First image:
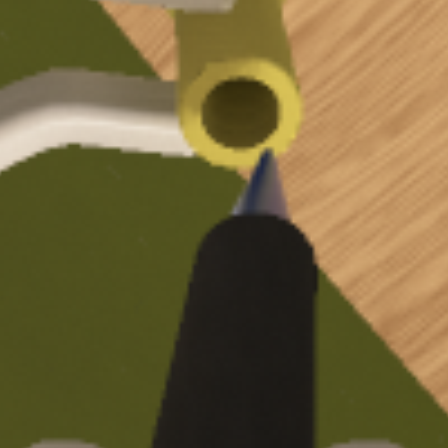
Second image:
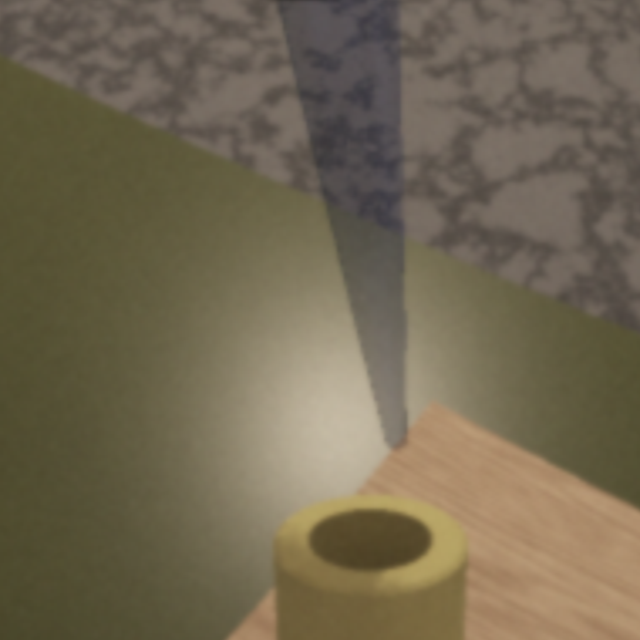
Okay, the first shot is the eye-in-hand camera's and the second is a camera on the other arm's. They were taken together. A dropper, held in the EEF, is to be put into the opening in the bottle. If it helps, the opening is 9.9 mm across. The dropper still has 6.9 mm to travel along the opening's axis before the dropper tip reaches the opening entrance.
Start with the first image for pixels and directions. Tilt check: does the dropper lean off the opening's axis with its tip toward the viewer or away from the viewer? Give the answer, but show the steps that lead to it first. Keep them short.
If it were straight, the dropper would be seen about 25° from end-on
It's seen about 17° from end-on
Its rear end leans 25 - 17 = 8° toward the viewer, so its tip points away from the viewer
Final answer: away
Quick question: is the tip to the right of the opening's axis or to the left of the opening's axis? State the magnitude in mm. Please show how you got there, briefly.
Tip at (268, 155), opening at (240, 113)
Gap along the axis ≈ 6.9 mm
Pushed straight in, it lands at (264, 132)
Its miss has a component of 20.7 px to the right
Scale that way ≈ 8.14 px/mm
Offset = 20.7 / 8.14 = 2.5 mm
Final answer: 2.5 mm right
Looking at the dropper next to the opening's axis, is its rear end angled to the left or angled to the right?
left
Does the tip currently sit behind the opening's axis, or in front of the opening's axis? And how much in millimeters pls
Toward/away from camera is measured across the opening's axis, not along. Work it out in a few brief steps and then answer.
The first image: tip at (268, 155), opening at (240, 113)
The second image: tip at (396, 443), opening at (370, 538)
Let g be the gap along the axis, d the offset away from the first image's camera, and s the offset to the right in the first image
s ≈ 2.5 mm
In the first image it looks 5.4 mm out along the axis: 0.4 g + 0.92 d - 0.02 s = 5.4
In the second image it looks 7.6 mm out along the axis: 0.86 g + 0.16 d + 0.49 s = 7.6
Solving: g = 6.9 mm, d = 2.9 mm
Final answer: 2.9 mm behind
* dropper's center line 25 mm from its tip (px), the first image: (260, 223)
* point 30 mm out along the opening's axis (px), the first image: (255, 224)
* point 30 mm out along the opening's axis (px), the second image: (370, 171)
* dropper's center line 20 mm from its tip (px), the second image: (366, 214)
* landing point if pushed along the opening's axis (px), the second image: (395, 517)
